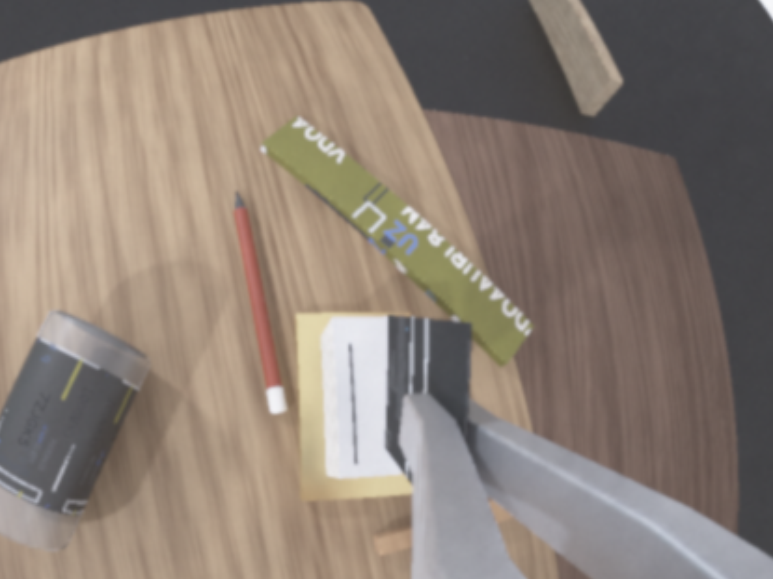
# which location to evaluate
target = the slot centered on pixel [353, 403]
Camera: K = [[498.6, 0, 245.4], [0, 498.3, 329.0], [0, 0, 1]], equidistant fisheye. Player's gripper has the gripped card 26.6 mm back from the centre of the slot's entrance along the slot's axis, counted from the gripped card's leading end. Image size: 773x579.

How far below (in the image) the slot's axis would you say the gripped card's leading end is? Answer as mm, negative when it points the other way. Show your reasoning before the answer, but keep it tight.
Leading end at [387, 382], slot at [353, 403]
Gap along the axis ≈ 26.6 mm
Pushed straight in, it lands at [371, 391]
Its miss has a component of 11.4 px toward the top of the picture
Scale that way ≈ 2.22 px/mm
Offset = 11.4 / 2.22 = 5.1 mm
So: -5.1

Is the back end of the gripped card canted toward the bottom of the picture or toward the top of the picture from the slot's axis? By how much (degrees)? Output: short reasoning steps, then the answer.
Leading end at [387, 382]
50 mm back along its center line: [423, 408]
If it were straight, that would be at [432, 357]
The difference has a component of 49.2 px toward the bottom of the picture
At about 3.28 px/mm, that's 49.2 / 3.28 = 15.0 mm
Its back end leans asin(15.0 / 50) = 17° that way, so its leading end points toward the top of the picture
So: down, 17°

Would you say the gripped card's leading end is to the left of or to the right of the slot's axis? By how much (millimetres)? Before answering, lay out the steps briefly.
Leading end at [387, 382], slot at [353, 403]
Gap along the axis ≈ 26.6 mm
Pushed straight in, it lands at [371, 391]
Its miss has a component of 18.2 px to the right
Scale that way ≈ 2.16 px/mm
Offset = 18.2 / 2.16 = 8.4 mm
So: right, 8.4 mm

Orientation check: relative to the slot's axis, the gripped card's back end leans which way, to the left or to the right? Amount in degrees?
left, 4°

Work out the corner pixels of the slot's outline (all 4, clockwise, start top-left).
[348, 344], [352, 344], [358, 463], [354, 463]

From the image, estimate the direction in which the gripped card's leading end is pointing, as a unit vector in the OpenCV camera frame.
[0.06, -0.05, 1.00]
